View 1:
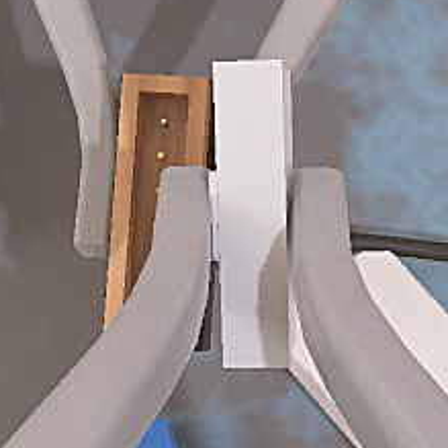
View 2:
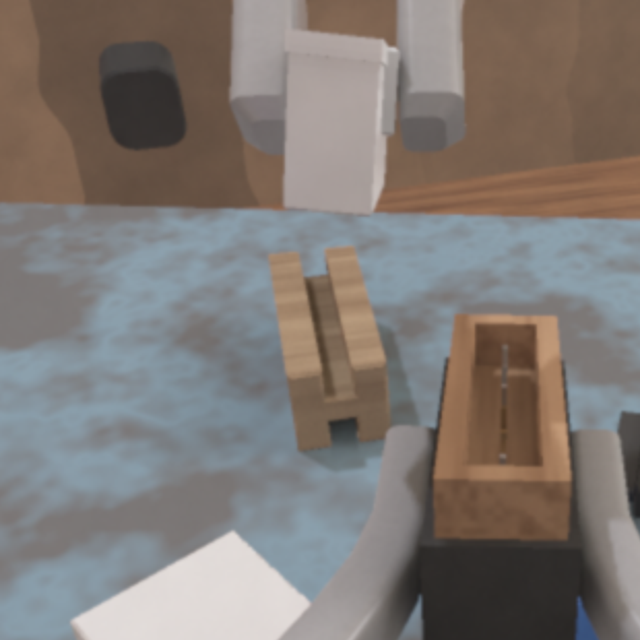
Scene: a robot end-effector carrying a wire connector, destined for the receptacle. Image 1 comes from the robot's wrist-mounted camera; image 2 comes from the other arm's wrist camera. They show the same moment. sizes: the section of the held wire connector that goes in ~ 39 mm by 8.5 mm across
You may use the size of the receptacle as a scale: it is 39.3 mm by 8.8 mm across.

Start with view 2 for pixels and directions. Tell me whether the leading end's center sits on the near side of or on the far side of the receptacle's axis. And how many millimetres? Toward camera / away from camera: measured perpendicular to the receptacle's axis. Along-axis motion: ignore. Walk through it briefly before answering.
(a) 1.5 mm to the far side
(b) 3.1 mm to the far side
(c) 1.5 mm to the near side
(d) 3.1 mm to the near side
Leading end at x=341, y=196, receptacle at x=504, y=385
Gap along the axis ≈ 23.1 mm
Pushed straight in, it lands at x=351, y=376
Its miss has a component of 11.1 px to the far side
Scale that way ≈ 3.53 px/mm
Offset = 11.1 / 3.53 = 3.1 mm
So: b

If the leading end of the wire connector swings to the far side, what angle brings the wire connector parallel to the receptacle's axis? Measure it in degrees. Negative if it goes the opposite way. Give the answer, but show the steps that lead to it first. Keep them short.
If it were straight, the wire connector would be seen about 73° from end-on
It's seen about 85° from end-on
Its rear end leans 85 - 73 = 12° to the far side, so its leading end points to the near side
So: 12

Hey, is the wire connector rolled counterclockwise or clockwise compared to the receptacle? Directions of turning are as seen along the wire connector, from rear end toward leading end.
Counterclockwise

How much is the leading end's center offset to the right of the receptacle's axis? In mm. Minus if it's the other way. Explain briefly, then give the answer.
Leading end at x=341, y=196, receptacle at x=504, y=385
Gap along the axis ≈ 23.1 mm
Pushed straight in, it lands at x=351, y=376
Its miss has a component of 152.6 px left
Scale that way ≈ 7.99 px/mm
Offset = 152.6 / 7.99 = 19.1 mm
So: -19.1

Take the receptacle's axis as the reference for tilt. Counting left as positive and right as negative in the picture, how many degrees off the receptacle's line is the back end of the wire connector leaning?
-5°

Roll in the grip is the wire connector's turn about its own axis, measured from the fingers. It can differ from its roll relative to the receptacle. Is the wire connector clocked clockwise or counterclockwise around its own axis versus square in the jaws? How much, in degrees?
Counterclockwise, 2°
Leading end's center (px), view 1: x=265, y=205
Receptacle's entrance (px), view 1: x=156, y=206
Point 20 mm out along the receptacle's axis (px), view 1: x=139, y=190
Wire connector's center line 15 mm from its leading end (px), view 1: x=253, y=215
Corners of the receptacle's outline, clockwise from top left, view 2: x=474, y=322, x=536, y=324, x=542, y=466, x=462, y=465
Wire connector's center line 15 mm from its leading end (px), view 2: x=347, y=59
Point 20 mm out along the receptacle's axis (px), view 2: x=507, y=231
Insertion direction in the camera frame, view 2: [-0.03, 0.87, 0.49]
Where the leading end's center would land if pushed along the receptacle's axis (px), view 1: x=268, y=221
